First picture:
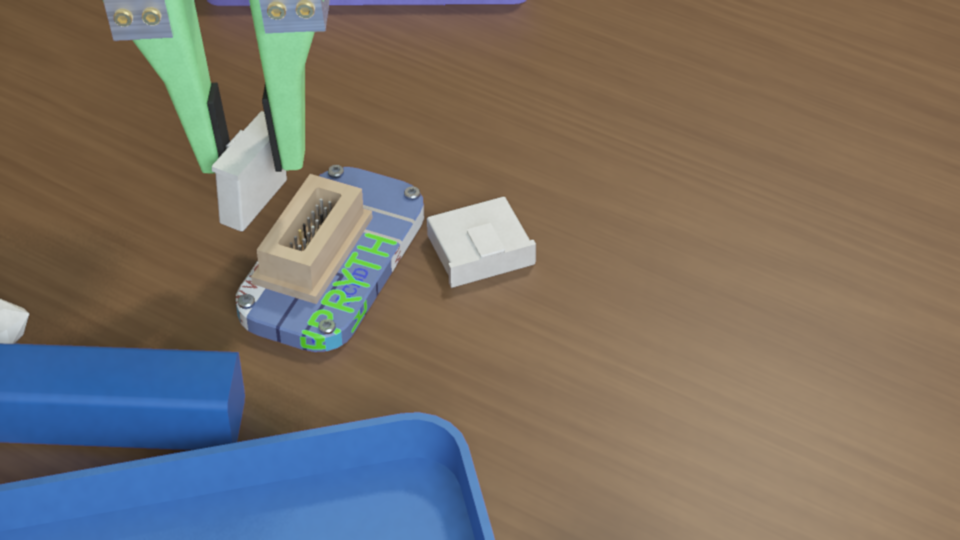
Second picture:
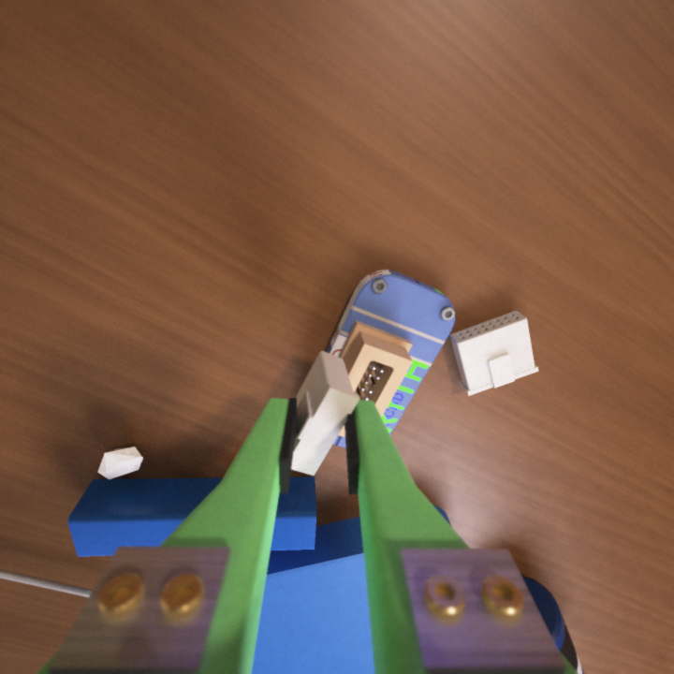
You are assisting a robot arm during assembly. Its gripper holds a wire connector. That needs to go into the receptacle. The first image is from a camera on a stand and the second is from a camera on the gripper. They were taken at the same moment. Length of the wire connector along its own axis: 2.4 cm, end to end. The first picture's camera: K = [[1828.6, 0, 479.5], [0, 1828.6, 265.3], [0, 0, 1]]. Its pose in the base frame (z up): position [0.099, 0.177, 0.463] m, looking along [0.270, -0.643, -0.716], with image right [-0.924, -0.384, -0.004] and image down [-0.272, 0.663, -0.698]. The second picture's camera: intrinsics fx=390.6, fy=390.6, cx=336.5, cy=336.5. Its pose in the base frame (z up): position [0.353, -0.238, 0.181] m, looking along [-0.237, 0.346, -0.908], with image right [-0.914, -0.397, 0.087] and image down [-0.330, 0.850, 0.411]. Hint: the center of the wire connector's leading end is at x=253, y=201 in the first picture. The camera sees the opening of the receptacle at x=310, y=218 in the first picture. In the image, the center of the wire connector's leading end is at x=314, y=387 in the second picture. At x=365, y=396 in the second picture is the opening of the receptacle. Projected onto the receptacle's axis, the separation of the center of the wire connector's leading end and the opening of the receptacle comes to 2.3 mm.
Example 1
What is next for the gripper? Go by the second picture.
Swing the wire connector's back end 3° to the left, pivoting on its leading end. Roll it 4° anticlockwise, as seen from its back end. Shift the wire connector 16.6 mm to the right and 8.6 mm away from the viewer. Then push it straight in.

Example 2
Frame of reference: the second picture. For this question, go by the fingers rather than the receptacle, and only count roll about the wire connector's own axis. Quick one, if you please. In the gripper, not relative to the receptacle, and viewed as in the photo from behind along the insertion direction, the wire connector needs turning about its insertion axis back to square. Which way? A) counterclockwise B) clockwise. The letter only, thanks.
A

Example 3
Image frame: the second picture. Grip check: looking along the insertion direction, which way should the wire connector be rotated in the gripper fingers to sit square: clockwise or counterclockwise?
Counterclockwise
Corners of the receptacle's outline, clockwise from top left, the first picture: x=316, y=186, x=342, y=194, x=303, y=252, x=276, y=244
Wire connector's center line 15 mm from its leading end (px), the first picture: x=251, y=165
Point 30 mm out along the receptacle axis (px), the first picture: x=303, y=146
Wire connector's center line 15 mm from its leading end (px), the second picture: x=318, y=414
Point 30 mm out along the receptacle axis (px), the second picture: x=382, y=456
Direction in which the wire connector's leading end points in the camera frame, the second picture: [-0.13, -0.41, 0.90]
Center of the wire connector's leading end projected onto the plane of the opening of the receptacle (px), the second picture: x=314, y=384
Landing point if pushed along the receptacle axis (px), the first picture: x=254, y=206
